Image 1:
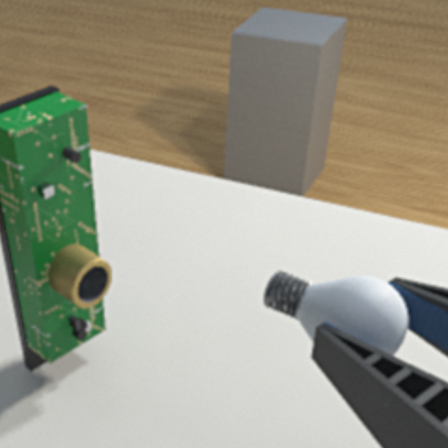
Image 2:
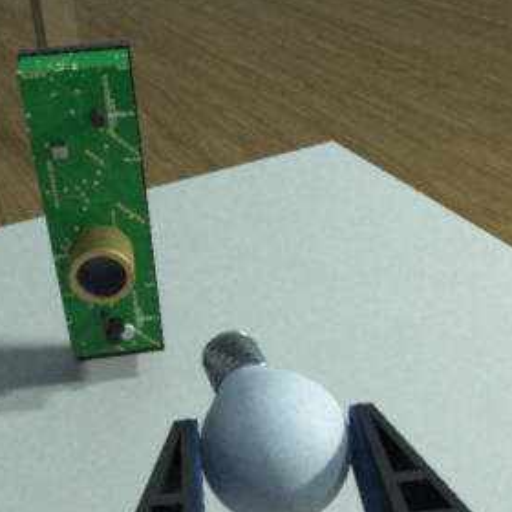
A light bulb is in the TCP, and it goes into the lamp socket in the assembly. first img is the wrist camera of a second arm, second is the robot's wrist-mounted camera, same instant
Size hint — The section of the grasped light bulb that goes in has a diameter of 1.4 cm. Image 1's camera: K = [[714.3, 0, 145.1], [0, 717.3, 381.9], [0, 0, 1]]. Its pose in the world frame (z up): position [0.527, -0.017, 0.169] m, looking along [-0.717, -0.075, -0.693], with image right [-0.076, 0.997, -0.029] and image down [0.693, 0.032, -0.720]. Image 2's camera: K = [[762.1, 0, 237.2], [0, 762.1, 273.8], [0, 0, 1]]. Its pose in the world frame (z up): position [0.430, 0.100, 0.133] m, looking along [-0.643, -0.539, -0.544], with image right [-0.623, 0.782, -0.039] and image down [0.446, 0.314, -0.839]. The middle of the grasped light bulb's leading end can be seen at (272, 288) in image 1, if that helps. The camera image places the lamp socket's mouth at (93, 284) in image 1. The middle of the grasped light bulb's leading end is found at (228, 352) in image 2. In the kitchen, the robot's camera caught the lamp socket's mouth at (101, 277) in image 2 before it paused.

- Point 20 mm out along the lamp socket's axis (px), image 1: (127, 307)
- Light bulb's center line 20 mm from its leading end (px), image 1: (324, 309)
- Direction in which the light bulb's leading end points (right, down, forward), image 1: [-0.79, -0.42, 0.45]
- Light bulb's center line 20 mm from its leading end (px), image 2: (255, 408)
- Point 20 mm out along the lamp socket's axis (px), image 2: (102, 315)
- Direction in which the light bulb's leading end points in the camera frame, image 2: [-0.31, -0.52, 0.80]
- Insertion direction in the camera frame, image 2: [-0.16, -0.53, 0.83]
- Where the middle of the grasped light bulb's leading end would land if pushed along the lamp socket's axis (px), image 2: (198, 228)
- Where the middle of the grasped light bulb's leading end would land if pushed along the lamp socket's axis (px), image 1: (150, 222)

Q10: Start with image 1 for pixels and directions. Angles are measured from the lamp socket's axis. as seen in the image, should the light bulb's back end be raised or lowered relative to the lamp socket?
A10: it should be lowered.

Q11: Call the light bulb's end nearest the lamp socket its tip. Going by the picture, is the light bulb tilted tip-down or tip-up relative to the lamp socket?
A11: tip-down

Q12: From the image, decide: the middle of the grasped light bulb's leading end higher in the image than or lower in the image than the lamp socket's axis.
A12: Higher

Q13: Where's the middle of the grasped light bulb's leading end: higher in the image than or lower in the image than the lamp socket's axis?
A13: Higher

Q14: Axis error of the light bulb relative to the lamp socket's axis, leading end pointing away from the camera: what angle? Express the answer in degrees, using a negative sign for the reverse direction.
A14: -6

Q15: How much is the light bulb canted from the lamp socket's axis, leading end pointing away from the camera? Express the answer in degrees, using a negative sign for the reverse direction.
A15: -6

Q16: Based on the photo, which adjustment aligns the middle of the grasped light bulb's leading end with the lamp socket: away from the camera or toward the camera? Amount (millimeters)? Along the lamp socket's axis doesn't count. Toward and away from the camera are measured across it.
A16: Toward, 11.8 mm

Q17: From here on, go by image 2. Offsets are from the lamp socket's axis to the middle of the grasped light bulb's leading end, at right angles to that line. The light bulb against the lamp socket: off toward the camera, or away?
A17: toward the camera

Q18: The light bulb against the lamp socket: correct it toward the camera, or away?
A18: away
